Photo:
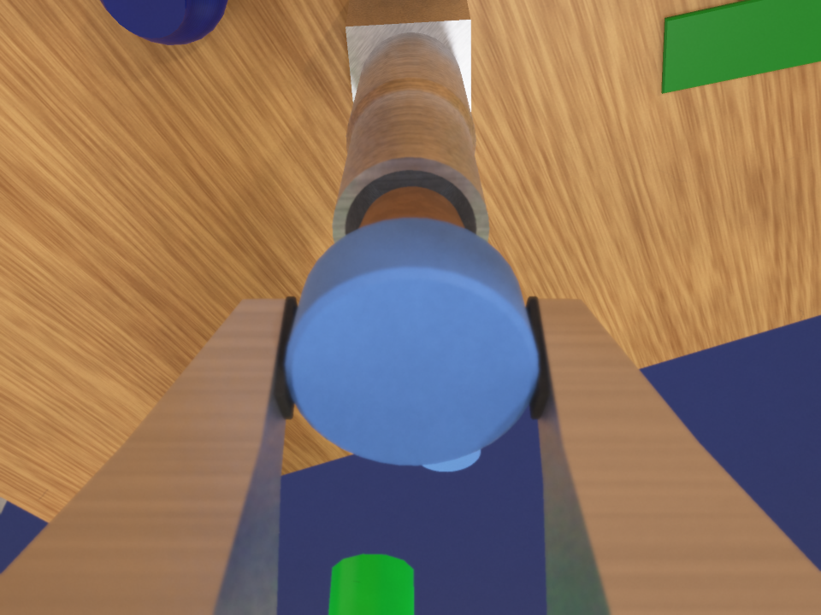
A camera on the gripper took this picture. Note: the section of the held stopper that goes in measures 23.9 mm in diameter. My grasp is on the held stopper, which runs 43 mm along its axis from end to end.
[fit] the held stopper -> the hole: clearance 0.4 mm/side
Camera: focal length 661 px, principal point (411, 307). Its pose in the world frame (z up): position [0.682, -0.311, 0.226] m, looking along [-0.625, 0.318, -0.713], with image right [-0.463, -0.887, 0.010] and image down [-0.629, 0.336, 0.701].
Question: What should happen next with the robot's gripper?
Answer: It's lined up and straight, so push it straight in.
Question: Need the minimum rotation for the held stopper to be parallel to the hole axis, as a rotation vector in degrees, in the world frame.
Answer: [0, 0, 0]
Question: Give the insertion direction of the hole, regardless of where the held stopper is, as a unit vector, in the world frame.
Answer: [-0.18, 0.08, -0.98]
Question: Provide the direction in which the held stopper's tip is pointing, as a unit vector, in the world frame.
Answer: [-0.18, 0.08, -0.98]
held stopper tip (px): (411, 233)
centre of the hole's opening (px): (410, 232)
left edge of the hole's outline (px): (345, 232)
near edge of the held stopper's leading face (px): (411, 186)
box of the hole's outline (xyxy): [345, 170, 476, 288]
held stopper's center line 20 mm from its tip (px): (411, 290)
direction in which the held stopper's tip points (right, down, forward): [0.00, -0.55, 0.84]
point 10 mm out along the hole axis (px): (410, 258)
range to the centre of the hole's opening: 12.5 cm
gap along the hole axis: 1 mm
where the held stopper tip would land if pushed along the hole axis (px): (411, 231)
